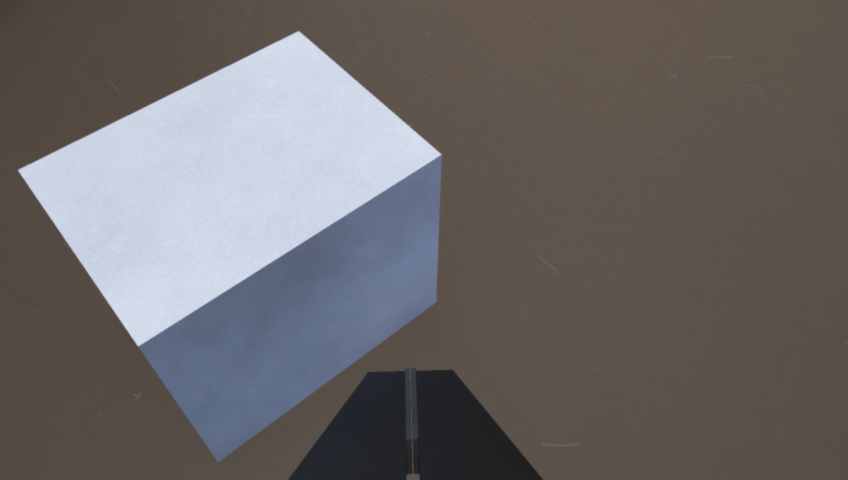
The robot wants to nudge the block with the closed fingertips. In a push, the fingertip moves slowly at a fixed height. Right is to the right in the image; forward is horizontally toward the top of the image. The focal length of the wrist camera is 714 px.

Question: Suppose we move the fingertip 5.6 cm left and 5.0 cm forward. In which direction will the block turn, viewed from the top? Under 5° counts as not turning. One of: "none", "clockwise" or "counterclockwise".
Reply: clockwise
